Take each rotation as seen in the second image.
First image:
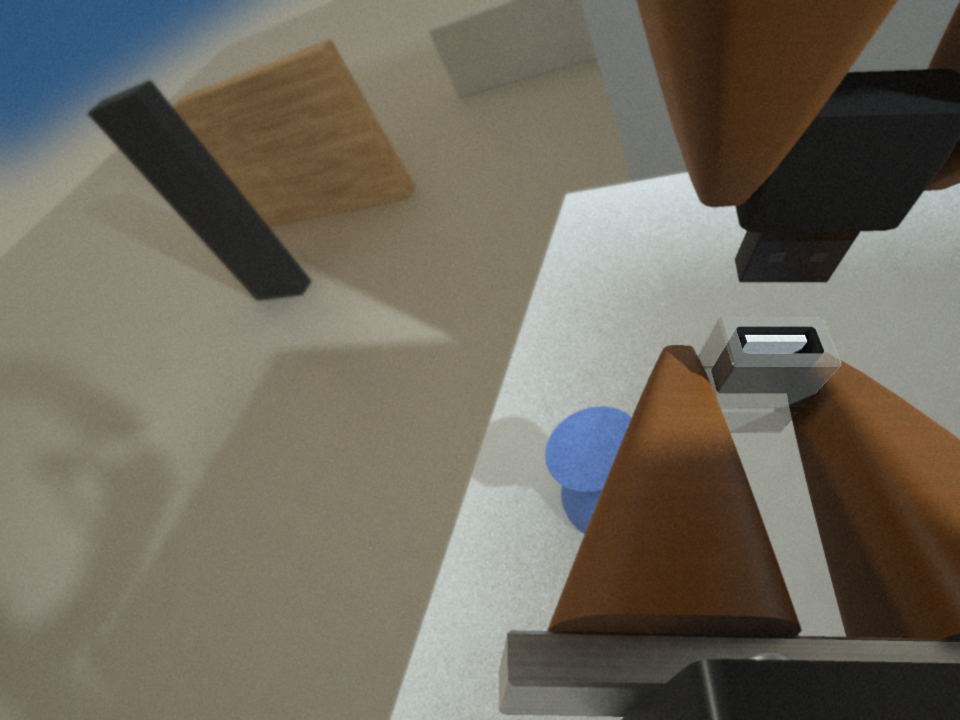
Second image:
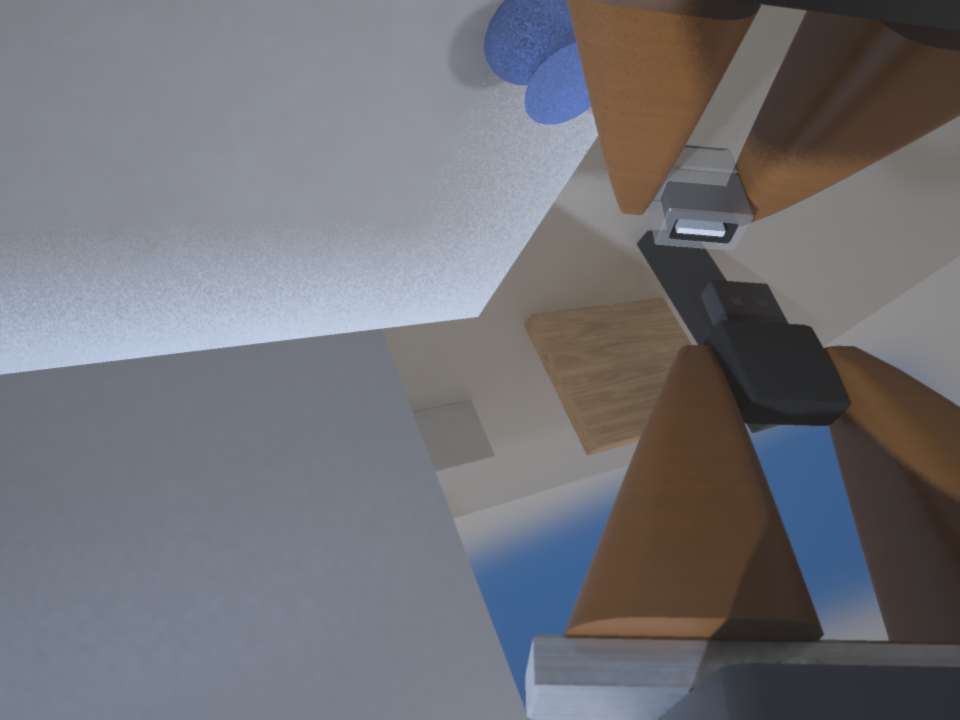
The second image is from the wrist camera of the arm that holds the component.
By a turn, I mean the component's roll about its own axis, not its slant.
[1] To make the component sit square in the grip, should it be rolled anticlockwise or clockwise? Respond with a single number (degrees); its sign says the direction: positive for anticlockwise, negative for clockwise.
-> 10
